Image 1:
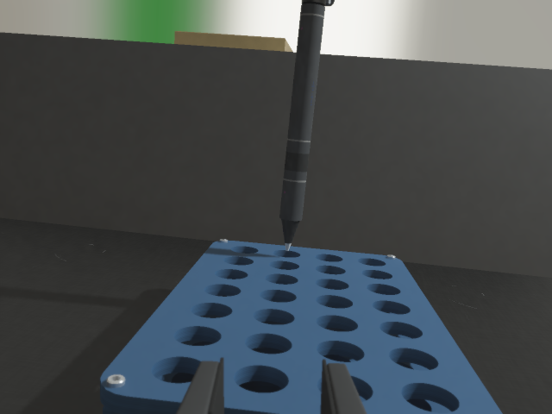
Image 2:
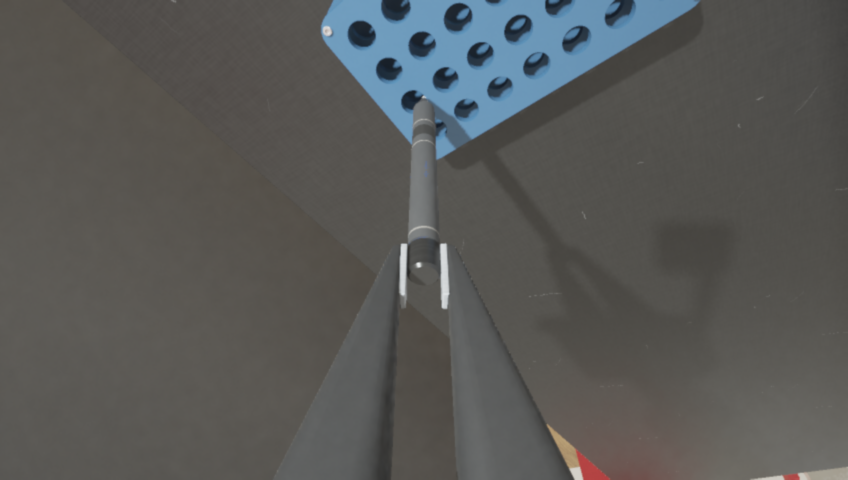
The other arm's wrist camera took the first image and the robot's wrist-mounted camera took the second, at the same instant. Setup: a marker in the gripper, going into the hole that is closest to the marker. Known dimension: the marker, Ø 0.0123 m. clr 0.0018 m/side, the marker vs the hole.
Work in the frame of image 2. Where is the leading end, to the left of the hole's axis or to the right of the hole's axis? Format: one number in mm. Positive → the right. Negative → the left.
6.4
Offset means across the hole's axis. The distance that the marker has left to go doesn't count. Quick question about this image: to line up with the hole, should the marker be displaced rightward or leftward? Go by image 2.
It should be displaced leftward.
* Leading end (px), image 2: (423, 97)
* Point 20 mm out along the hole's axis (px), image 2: (413, 118)
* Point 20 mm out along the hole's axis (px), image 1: (289, 219)
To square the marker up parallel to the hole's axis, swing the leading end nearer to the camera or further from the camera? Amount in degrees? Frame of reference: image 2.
Nearer, 1°
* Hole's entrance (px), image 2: (413, 102)
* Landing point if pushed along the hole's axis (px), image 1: (286, 257)
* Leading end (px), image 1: (287, 250)
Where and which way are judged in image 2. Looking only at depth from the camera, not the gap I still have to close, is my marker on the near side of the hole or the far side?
It's on the near side.
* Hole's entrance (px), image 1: (286, 253)
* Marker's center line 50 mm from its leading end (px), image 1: (296, 159)
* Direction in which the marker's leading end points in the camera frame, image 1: [-0.10, 0.98, 0.17]
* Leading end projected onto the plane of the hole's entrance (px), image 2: (423, 94)
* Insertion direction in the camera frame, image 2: [0.00, -0.71, 0.70]
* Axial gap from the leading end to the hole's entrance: 3.9 mm
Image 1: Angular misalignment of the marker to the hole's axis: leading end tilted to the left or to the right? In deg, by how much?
Left, 1°
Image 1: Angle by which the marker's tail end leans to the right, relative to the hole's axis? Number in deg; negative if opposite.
1
